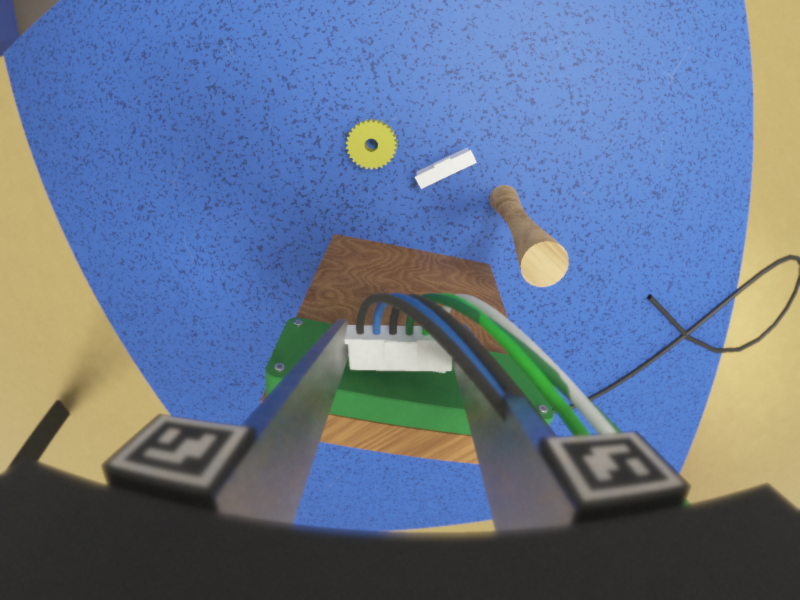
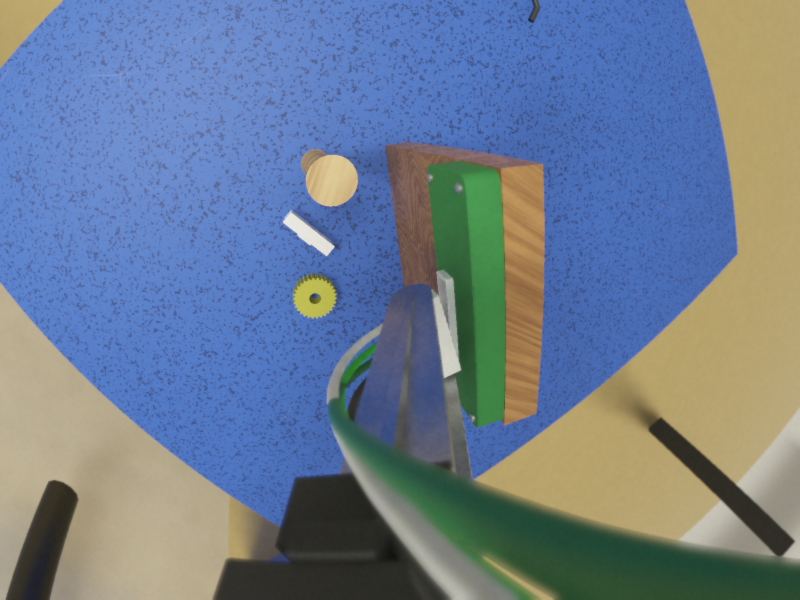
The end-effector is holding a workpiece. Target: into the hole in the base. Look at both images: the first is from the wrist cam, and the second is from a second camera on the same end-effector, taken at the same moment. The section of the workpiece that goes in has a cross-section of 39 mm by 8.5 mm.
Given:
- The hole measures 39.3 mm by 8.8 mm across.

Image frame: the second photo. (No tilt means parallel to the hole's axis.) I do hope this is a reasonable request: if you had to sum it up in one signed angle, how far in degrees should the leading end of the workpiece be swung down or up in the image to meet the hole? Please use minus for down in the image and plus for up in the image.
-10°

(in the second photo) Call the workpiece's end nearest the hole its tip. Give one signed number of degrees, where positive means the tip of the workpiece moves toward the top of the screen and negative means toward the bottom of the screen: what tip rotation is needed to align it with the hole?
-10

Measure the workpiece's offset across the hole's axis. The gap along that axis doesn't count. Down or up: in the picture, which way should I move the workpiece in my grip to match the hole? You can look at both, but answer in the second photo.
up

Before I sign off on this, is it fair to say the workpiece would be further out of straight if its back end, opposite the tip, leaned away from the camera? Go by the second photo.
Yes

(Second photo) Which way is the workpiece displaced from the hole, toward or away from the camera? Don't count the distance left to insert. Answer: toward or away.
toward
